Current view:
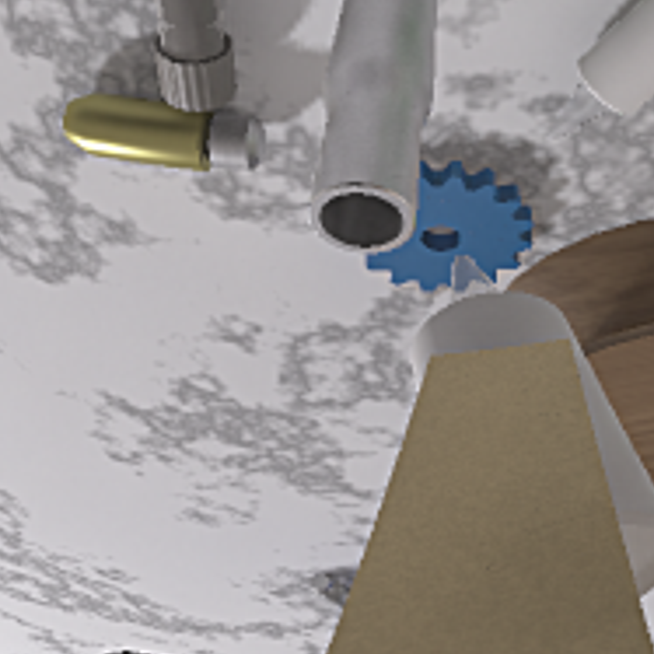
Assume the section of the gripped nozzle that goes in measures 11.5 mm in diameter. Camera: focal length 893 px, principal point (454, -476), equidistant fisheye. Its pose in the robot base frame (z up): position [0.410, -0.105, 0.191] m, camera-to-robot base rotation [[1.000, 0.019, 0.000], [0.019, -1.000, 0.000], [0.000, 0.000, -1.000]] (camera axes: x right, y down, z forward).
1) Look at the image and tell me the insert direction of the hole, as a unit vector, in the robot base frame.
[0.00, 0.00, -1.00]
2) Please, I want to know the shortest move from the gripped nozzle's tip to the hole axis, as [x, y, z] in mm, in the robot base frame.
[-14.4, 4.4, 0.0]
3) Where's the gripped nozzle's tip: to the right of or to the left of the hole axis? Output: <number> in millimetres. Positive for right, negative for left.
14.6
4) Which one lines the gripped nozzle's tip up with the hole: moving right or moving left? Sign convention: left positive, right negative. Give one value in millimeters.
14.6
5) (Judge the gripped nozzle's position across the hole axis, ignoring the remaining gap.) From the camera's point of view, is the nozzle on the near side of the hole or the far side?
The far side.
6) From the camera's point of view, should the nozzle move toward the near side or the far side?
Toward the near side.
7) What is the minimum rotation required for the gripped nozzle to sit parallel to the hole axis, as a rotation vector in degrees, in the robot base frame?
[14, -8, 0]
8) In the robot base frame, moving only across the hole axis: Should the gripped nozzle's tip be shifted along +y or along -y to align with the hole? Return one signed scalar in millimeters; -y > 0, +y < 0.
-4.4
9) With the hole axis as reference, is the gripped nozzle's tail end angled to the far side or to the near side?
Near side
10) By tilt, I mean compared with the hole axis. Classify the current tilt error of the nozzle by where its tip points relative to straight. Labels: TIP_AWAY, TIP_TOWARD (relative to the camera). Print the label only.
TIP_AWAY
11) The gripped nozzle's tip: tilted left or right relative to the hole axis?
Left
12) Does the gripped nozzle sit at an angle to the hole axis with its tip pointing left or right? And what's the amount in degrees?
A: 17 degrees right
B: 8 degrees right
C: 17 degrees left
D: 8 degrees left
D
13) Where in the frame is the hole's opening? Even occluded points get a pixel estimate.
(361, 220)
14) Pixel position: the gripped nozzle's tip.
(462, 260)
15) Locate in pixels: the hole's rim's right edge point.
(403, 224)
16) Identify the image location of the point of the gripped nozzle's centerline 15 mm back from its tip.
(481, 317)
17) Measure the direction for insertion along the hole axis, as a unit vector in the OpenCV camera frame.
[0.00, 0.00, 1.00]
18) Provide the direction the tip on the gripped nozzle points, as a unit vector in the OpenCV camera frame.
[-0.15, 0.23, 0.96]
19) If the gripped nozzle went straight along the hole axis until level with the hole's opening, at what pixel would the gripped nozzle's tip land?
(462, 243)
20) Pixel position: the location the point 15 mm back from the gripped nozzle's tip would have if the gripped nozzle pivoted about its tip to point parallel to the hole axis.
(463, 335)
